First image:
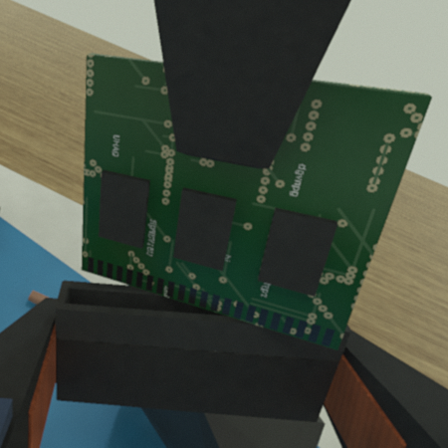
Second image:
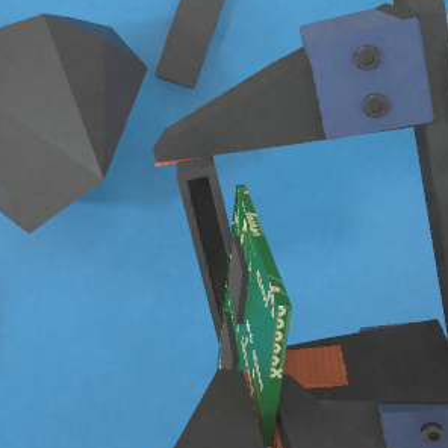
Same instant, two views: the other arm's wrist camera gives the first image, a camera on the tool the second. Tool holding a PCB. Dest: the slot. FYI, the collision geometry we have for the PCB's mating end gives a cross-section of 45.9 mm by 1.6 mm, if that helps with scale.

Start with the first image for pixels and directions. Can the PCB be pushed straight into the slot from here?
No. Twist the PCB 18° anticlockwise, as seen from its back end. Then push it straight in.
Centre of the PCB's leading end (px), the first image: [197, 304]
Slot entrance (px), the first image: [199, 304]
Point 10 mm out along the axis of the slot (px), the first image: [207, 259]
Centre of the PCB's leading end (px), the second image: [227, 300]
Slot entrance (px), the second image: [226, 297]
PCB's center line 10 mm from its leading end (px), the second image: [233, 329]
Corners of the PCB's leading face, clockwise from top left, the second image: [236, 185], [245, 186], [220, 404], [212, 403]
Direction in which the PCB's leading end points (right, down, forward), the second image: [0.05, -0.22, 0.97]
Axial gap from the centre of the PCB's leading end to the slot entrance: 0 mm
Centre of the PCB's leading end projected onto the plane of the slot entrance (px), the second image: [227, 299]
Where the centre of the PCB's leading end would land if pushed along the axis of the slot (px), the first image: [196, 304]
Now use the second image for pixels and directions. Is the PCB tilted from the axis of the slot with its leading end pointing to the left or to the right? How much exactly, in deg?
0°
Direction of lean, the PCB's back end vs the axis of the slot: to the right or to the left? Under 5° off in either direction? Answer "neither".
neither
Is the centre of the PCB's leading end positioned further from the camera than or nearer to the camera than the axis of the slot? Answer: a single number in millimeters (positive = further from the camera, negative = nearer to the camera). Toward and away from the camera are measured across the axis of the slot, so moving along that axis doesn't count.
0
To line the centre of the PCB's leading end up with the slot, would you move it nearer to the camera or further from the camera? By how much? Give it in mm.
0 mm
